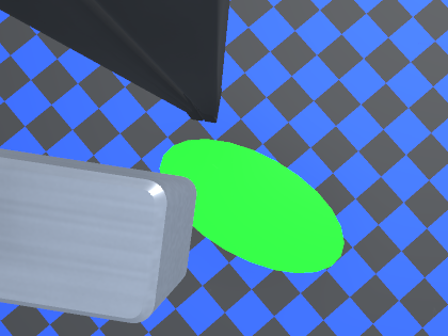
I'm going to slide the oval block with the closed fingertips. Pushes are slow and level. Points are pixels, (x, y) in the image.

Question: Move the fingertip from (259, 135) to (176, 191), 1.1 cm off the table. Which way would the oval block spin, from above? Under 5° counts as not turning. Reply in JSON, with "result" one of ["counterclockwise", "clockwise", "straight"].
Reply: {"result": "counterclockwise"}
